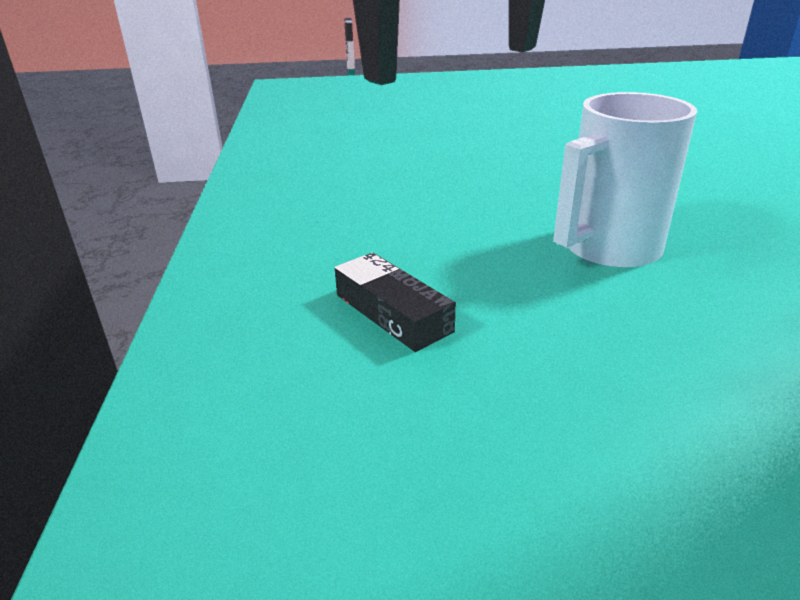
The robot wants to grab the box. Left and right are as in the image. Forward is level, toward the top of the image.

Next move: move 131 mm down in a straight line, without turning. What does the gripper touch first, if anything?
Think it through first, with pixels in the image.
Path of the gripper's tip: (457, 64) to (449, 359)
Height above the table: 173 mm to 43 mm
Nothing is in the way.
Answer: Nothing
